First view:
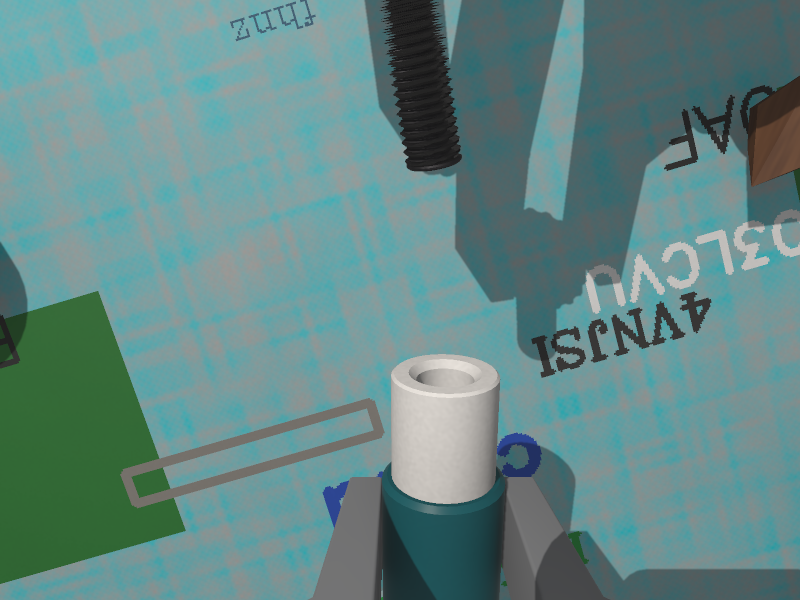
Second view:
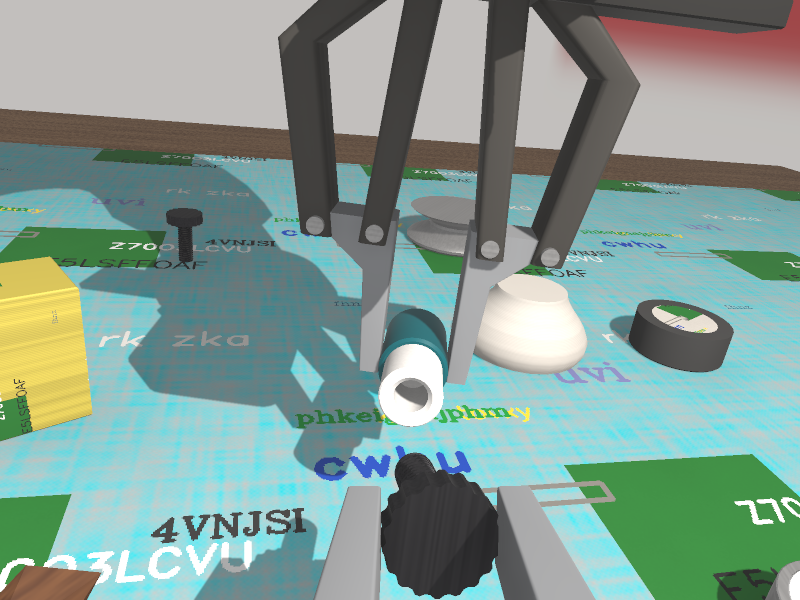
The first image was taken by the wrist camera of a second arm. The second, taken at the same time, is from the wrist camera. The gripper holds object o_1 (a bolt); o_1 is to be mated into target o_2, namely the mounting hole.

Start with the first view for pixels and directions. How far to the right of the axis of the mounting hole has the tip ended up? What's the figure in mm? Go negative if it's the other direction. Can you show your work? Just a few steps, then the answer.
Tip at (434, 163), mounting hole at (445, 372)
Gap along the axis ≈ 30.1 mm
Pushed straight in, it lands at (431, 368)
Its miss has a component of 14.1 px to the left
Scale that way ≈ 6.71 px/mm
Offset = 14.1 / 6.71 = 2.1 mm
Answer: -2.1
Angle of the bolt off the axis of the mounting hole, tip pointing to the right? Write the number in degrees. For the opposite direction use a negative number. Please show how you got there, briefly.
Tip at (434, 163)
10 mm back along its center line: (422, 88)
If it were straight, that would be at (435, 86)
The difference has a component of 12.5 px to the left
At about 7.59 px/mm, that's 12.5 / 7.59 = 1.6 mm
Its tail end leans asin(1.6 / 10) = 9° that way, so its tip points to the right
Answer: +9
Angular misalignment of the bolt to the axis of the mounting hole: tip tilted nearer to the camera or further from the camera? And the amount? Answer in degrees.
Further, 11°
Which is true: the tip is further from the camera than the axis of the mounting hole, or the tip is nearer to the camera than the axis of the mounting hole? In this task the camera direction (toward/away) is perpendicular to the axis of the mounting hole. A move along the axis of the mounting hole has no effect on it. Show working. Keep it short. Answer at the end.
The first view: tip at (434, 163), mounting hole at (445, 372)
The second view: tip at (413, 470), mounting hole at (410, 398)
Let g be the gap along the axis, d the offset away from the first view's camera, and s the offset to the right in the first view
s ≈ -2.1 mm
In the first view it looks 28.5 mm out along the axis: 0.93 g + 0.38 d = 28.5
In the second view it looks 14.2 mm out along the axis: 0.42 g + 0.9 d - 0.1 s = 14.2
Solving: g = 30.0 mm, d = 1.5 mm
Answer: Further
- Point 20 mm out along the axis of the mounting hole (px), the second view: (407, 437)
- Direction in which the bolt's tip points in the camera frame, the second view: [-0.14, -0.13, 0.98]
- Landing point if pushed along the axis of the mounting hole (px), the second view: (417, 405)
